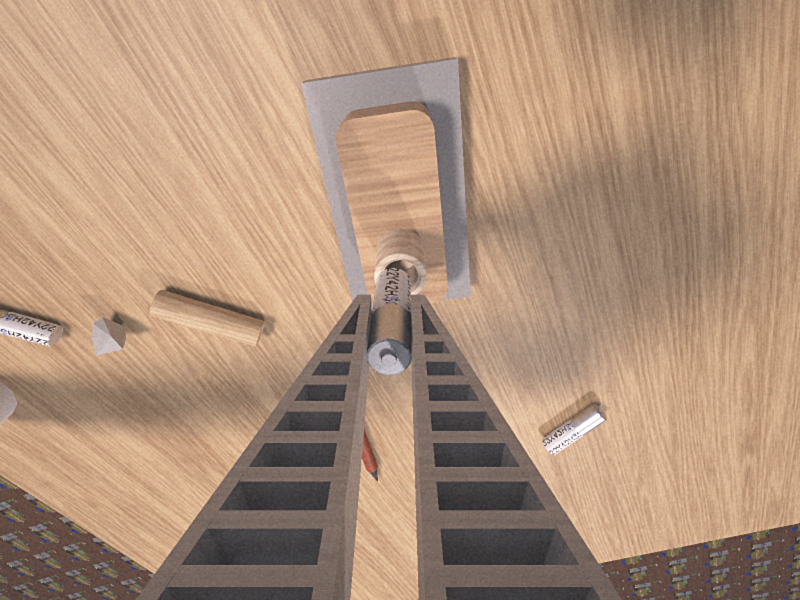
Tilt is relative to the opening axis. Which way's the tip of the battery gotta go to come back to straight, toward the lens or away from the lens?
Toward

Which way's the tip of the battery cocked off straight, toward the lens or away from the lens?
Away

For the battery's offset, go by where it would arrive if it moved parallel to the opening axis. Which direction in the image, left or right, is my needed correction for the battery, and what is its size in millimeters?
Right, 3.0 mm

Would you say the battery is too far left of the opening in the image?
Yes

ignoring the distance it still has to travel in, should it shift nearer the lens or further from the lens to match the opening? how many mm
further from the lens, 2.3 mm

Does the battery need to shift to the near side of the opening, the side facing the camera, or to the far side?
far
